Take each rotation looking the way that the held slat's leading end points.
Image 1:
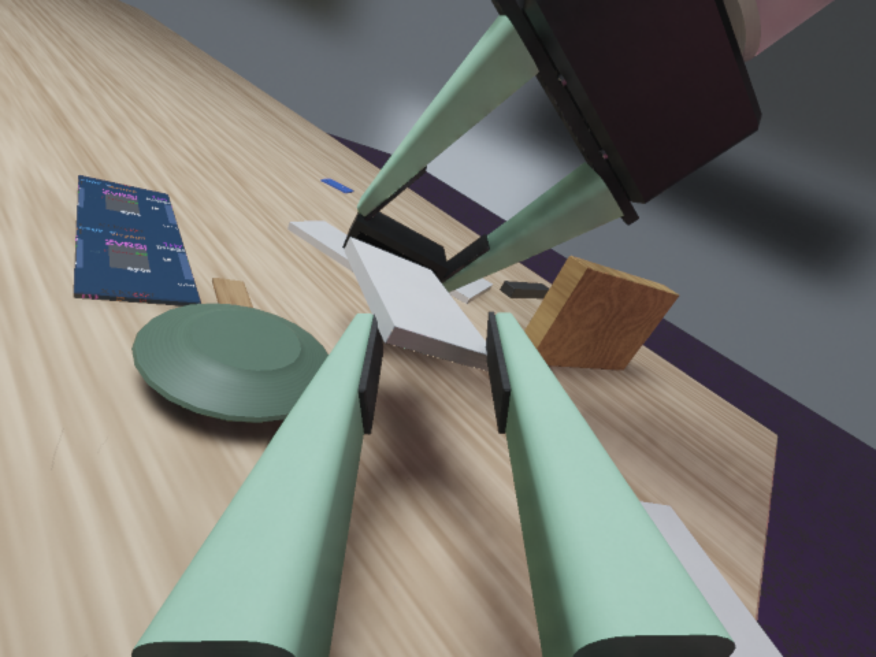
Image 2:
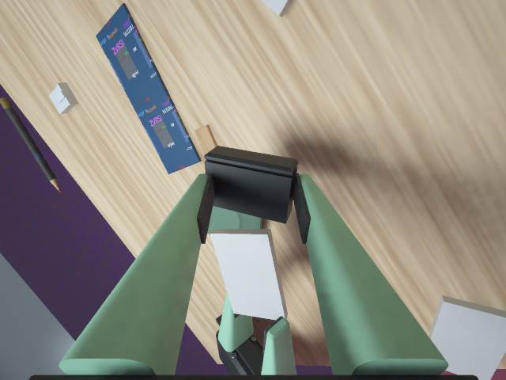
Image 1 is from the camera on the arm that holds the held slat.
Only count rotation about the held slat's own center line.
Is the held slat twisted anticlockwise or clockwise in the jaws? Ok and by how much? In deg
Clockwise, 31°
